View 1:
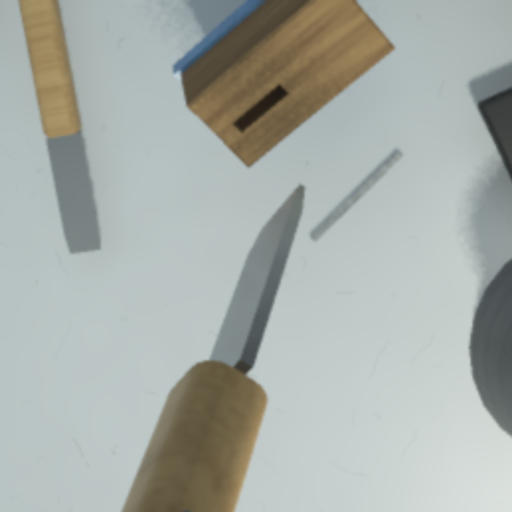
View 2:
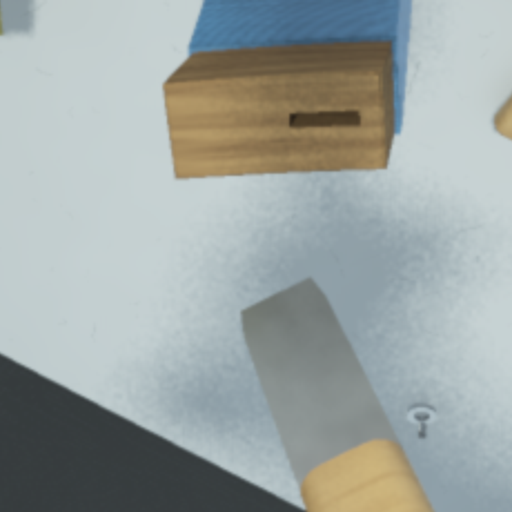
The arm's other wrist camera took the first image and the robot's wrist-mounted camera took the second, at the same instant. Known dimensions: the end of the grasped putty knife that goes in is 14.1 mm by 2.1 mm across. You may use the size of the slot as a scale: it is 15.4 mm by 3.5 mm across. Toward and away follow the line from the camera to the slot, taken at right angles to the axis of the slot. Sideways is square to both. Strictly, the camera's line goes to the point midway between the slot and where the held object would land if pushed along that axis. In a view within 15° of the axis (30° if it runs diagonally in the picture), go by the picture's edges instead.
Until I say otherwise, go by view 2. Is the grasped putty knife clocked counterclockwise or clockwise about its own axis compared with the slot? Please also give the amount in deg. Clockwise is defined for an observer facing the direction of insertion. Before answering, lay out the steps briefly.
Across its tip, its midline runs from (241, 313) to (311, 279)
Matched to the slot, that would run from (238, 304) to (314, 288)
So it's rolled about 17° counterclockwise
=> Counterclockwise, 17°
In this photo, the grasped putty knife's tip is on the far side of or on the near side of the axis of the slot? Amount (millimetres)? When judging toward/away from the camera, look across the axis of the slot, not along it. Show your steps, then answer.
View 2: tip at (276, 296), slot at (324, 119)
View 1: tip at (283, 207), slot at (260, 108)
Let g be the gap along the axis, d the offset away from view 2's camera, and s the offset to the right in view 2
s ≈ 3.6 mm
In view 2 it looks 29.0 mm out along the axis: 0.33 g + 0.95 d - 0.02 s = 29.0
In view 1 it looks 17.6 mm out along the axis: 0.33 g - 0.94 d - 0.08 s = 17.6
Solving: g = 71.1 mm, d = 5.9 mm
=> Far side, 5.9 mm
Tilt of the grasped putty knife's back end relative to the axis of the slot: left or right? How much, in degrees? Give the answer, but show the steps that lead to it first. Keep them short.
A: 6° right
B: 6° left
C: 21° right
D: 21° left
Tip at (276, 296)
50 mm back along its center line: (361, 493)
If it were straight, that would be at (213, 485)
The difference has a component of 143.3 px right
At about 8.11 px/mm, that's 143.3 / 8.11 = 17.7 mm
Its back end leans asin(17.7 / 50) = 21° that way, so its tip points left
=> C
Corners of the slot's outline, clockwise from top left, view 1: (232, 123), (279, 83), (288, 93), (241, 133)
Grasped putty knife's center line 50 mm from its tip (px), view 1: (214, 408)
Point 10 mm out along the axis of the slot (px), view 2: (318, 133)
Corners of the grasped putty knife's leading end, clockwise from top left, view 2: (240, 310), (310, 276), (313, 281), (243, 315)
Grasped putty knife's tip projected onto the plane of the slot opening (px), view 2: (330, 149)
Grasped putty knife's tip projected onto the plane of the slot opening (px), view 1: (238, 90)
